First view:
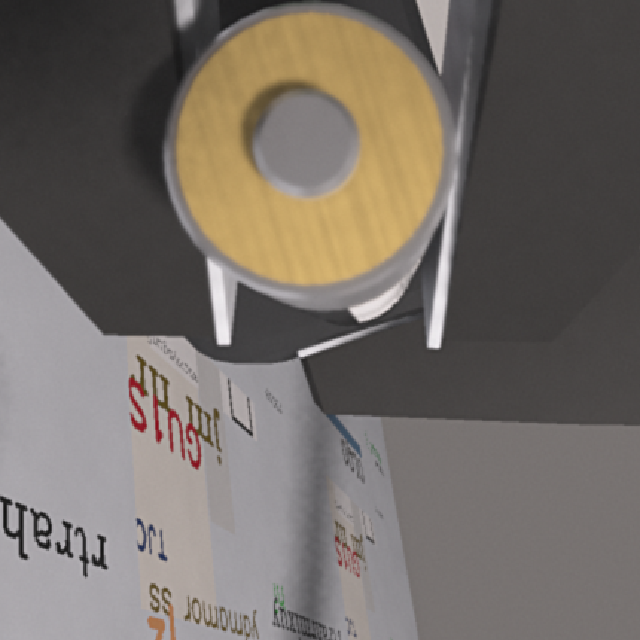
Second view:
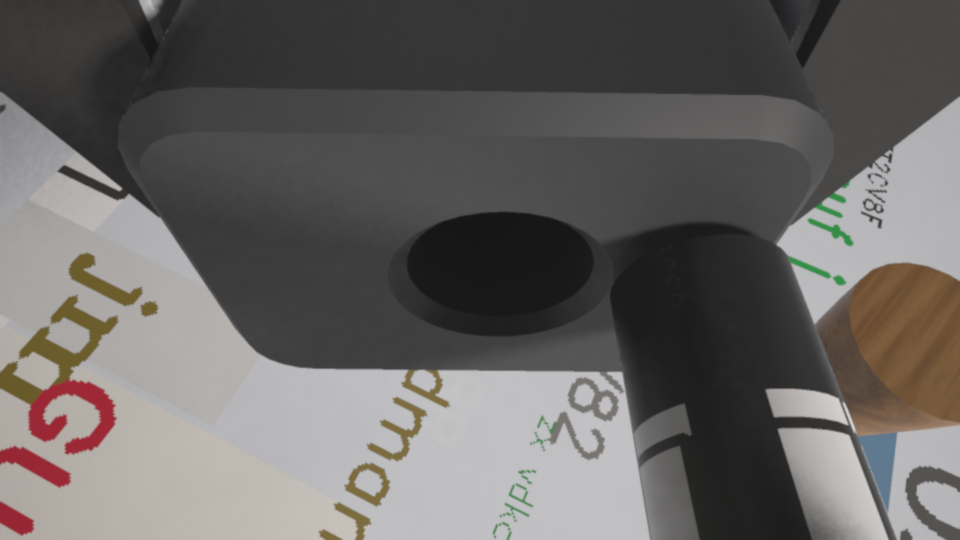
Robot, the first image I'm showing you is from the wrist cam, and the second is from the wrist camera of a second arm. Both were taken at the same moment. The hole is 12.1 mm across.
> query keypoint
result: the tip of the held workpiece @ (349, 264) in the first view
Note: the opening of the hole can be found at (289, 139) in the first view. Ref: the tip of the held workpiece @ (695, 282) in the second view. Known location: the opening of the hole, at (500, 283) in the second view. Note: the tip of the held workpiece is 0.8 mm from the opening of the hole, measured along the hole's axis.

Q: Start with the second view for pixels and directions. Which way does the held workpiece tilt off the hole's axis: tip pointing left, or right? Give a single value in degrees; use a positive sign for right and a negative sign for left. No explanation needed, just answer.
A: -1
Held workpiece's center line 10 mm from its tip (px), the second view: (739, 444)
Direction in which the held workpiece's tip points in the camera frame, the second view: [-0.02, -0.82, 0.57]
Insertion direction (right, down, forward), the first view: [0.05, -0.04, 1.00]
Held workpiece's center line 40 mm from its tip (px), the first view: (316, 172)
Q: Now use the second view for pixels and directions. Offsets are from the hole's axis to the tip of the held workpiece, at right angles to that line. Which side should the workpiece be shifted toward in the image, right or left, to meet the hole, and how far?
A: Left, 11.9 mm
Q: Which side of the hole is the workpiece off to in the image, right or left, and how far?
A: Right, 11.9 mm
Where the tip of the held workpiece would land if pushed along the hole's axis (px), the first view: (350, 265)
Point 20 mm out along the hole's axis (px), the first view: (253, 58)
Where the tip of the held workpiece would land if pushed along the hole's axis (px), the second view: (693, 271)
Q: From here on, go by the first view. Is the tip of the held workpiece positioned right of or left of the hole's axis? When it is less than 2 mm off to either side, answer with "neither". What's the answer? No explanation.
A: Right
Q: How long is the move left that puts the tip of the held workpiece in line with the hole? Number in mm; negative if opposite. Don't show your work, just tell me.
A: 5.2
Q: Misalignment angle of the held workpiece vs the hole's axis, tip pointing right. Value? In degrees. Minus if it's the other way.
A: -1
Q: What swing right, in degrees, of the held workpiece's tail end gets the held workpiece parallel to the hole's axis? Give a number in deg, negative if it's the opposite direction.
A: -1
